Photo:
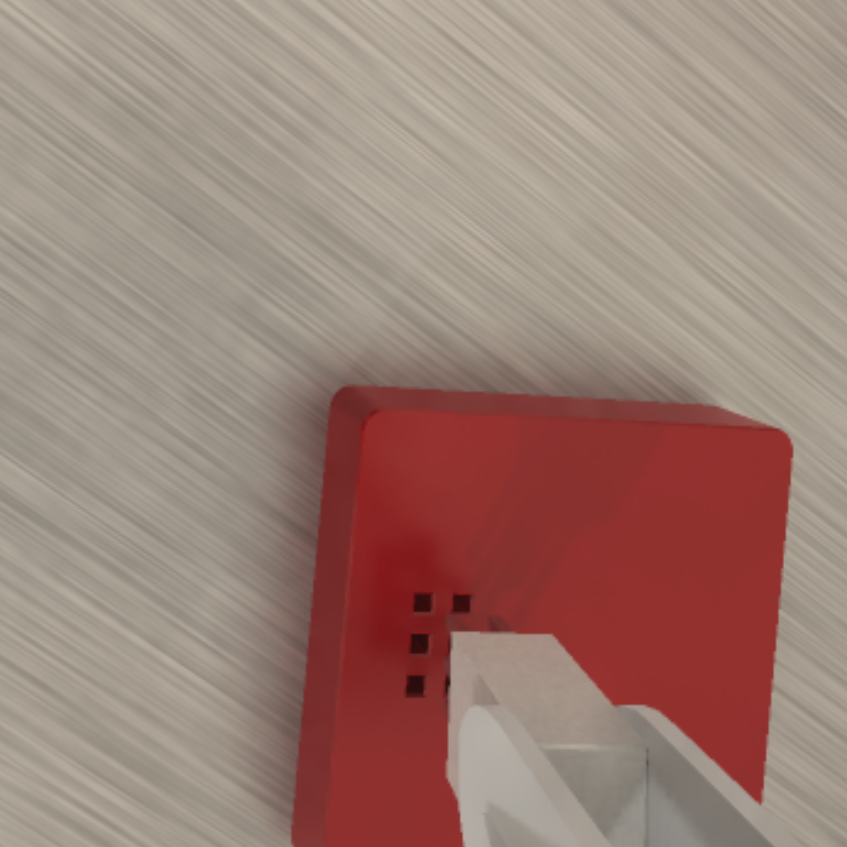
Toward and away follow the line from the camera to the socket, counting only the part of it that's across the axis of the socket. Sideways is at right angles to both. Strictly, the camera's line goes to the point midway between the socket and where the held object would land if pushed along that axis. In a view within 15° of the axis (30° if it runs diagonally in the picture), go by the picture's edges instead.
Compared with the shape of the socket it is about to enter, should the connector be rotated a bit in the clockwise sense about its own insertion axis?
Yes

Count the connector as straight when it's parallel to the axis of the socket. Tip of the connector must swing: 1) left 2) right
1

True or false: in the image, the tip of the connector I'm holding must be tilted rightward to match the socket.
False

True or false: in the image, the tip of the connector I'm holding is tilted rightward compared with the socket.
True

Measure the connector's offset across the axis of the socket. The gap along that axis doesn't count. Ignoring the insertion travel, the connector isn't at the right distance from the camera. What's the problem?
It's too far from the camera.

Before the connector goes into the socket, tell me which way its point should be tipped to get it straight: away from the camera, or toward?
Toward

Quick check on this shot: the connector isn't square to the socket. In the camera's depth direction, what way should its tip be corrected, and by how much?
Toward the camera, 6°

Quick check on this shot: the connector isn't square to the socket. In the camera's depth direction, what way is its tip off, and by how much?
Away from the camera, 6°

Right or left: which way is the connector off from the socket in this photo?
It's off to the right.

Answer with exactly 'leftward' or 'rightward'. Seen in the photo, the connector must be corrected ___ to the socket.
leftward
